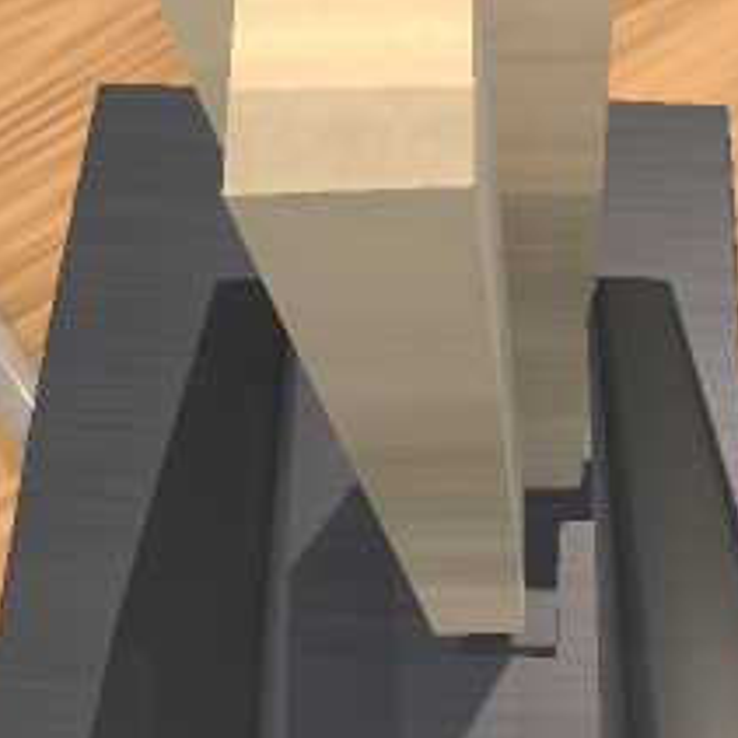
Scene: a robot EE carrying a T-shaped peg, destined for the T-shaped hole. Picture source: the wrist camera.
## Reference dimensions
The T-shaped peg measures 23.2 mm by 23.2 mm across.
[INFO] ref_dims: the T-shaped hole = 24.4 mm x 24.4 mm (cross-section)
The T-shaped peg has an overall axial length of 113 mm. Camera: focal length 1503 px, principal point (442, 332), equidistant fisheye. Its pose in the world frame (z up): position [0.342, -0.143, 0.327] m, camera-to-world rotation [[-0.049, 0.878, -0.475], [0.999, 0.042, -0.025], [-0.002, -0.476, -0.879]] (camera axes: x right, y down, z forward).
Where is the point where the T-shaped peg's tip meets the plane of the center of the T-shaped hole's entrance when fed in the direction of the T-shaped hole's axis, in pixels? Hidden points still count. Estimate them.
(478, 543)
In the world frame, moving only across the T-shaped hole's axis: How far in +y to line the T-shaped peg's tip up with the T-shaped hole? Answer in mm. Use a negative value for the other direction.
3.8
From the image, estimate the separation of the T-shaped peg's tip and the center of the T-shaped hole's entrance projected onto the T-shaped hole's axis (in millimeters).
3.8 mm
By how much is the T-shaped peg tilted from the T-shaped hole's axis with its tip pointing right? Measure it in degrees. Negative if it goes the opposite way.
3
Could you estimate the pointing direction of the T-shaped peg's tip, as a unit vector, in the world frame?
[-0.15, 0.06, -0.99]
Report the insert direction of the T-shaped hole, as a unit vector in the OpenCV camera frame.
[0.00, 0.48, 0.88]
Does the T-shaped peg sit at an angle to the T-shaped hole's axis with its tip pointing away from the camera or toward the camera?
away
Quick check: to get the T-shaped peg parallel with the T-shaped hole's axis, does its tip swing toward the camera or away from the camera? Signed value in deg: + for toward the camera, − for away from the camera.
9
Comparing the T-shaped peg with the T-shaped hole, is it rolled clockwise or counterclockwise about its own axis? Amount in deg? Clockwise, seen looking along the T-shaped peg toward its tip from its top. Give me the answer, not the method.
counterclockwise, 3 degrees
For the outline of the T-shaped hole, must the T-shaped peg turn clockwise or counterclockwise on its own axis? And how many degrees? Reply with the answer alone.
clockwise, 3 degrees
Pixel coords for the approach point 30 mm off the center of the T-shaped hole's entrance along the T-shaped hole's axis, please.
(523, 447)
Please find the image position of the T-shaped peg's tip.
(479, 531)
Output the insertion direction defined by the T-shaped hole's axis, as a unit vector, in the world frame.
[0.00, 0.00, -1.00]
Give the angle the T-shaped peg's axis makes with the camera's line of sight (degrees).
13 degrees
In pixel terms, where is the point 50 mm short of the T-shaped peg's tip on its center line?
(450, 398)
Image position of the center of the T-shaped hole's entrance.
(510, 553)
